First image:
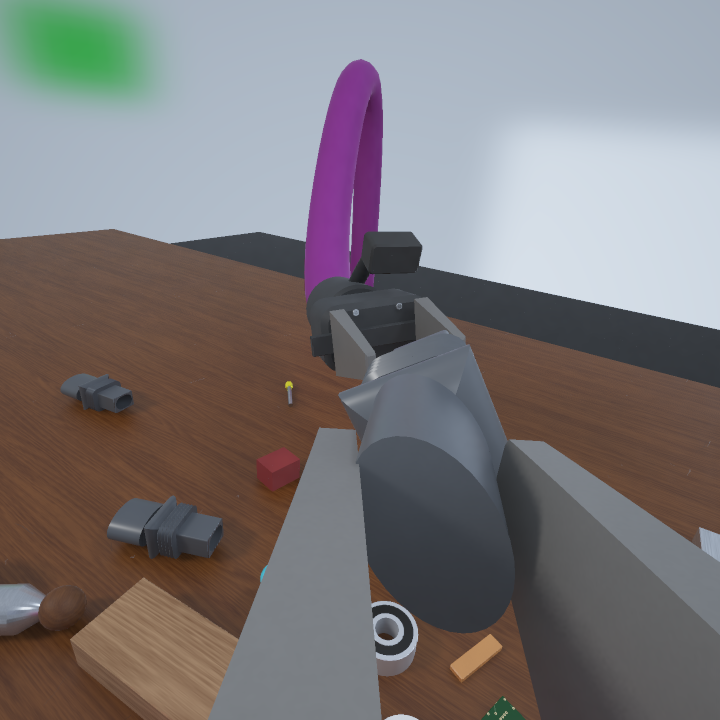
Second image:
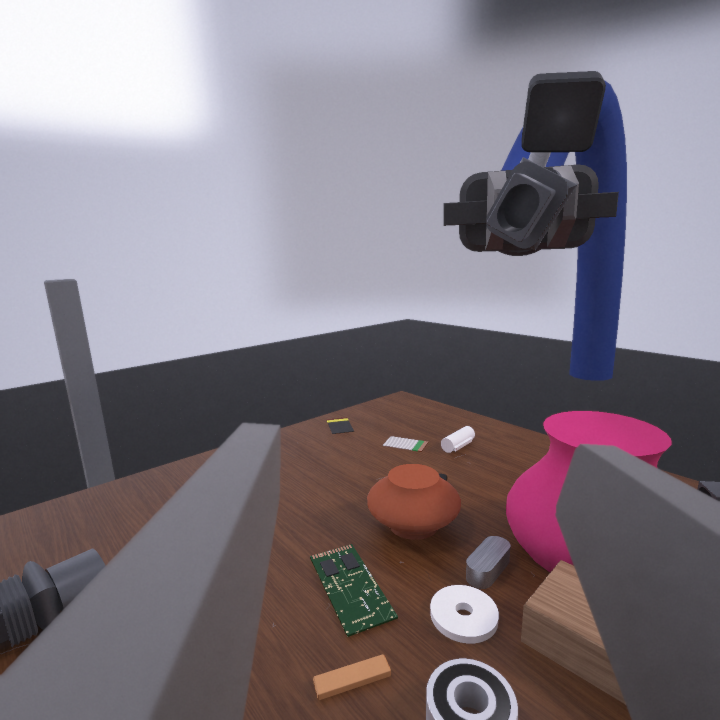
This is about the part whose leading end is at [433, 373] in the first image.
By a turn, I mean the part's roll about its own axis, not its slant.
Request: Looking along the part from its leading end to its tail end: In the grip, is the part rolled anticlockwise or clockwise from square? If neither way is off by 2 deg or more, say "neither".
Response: clockwise
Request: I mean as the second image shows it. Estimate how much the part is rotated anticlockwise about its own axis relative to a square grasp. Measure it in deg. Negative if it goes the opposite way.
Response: -29
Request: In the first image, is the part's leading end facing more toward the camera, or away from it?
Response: away
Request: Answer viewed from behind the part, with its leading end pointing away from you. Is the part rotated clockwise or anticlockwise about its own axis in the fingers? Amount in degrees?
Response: anticlockwise, 29 deg
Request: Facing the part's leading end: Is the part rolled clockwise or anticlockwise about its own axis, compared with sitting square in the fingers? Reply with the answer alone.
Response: clockwise
